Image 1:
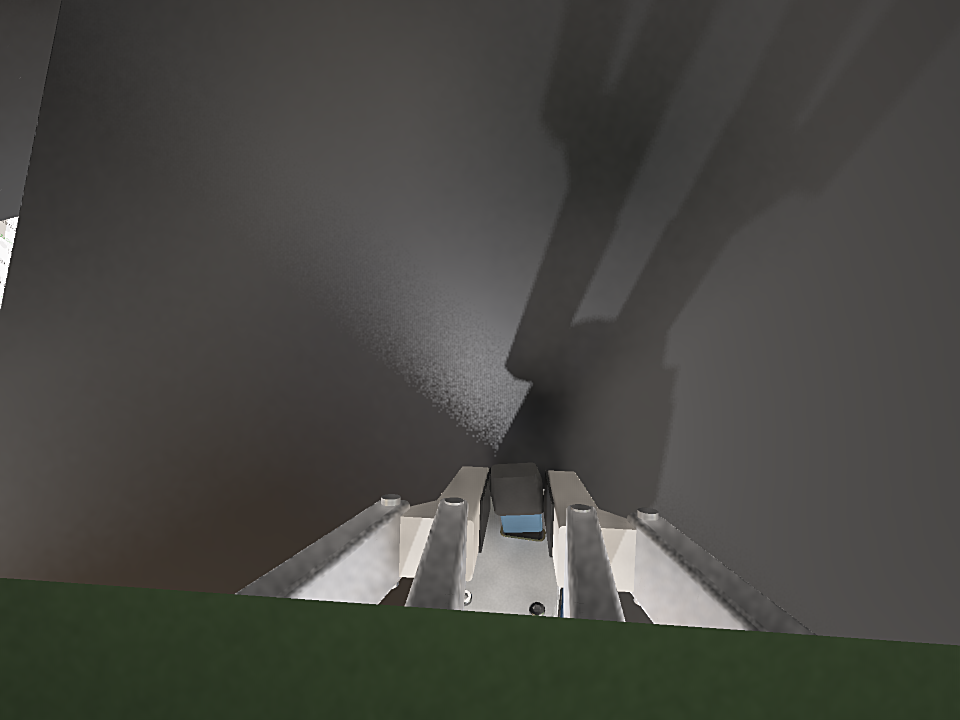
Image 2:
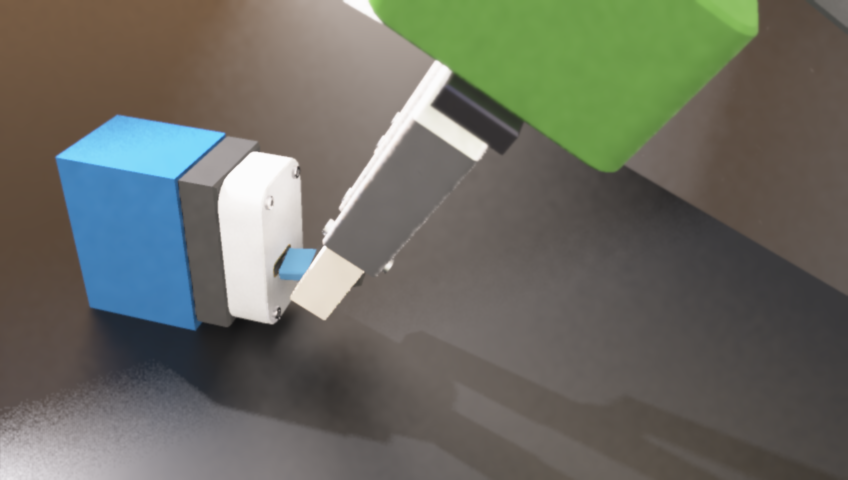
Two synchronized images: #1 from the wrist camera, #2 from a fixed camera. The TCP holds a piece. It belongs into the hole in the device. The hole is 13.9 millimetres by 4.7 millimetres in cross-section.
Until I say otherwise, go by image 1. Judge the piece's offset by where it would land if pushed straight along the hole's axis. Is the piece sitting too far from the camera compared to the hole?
Yes
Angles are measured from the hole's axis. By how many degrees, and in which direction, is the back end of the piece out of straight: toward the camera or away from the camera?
5°, toward the camera
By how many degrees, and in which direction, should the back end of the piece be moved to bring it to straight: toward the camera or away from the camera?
5°, away from the camera
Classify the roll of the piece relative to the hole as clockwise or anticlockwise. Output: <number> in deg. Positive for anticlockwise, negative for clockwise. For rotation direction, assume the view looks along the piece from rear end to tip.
8
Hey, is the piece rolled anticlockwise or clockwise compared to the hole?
anticlockwise
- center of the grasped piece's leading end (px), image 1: (522, 527)
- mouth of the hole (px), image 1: (522, 532)
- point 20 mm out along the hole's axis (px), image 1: (522, 488)
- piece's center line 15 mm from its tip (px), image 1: (518, 498)
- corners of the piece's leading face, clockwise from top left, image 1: (503, 523), (542, 521), (542, 532), (503, 533)
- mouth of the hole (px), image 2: (282, 260)
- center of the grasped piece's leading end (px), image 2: (285, 263)
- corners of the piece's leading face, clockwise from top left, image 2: (289, 246), (291, 255), (280, 280), (278, 272)
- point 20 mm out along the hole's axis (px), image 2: (336, 271)
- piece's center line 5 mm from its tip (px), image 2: (298, 264)
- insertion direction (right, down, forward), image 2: [-0.97, -0.18, 0.18]
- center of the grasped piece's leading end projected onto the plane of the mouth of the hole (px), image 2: (282, 263)
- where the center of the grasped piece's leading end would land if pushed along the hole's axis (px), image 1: (522, 529)
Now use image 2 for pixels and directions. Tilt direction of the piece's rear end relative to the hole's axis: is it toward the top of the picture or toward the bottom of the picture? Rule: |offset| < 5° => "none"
up
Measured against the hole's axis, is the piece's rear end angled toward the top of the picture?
yes
